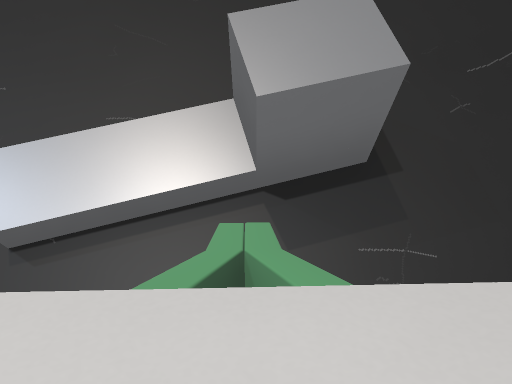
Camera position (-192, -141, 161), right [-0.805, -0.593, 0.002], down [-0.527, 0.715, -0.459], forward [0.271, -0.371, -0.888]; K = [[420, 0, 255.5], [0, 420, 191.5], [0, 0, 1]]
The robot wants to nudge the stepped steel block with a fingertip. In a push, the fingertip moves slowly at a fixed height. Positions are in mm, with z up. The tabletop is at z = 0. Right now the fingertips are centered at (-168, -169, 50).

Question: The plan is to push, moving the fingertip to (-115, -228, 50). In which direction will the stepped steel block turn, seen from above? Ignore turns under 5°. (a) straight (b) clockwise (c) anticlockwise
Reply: a
